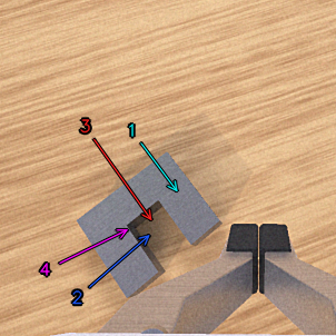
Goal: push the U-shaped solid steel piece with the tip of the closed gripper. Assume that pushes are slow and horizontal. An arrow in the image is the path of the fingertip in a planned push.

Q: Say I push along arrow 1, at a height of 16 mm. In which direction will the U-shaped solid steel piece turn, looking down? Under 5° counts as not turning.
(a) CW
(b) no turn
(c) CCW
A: a
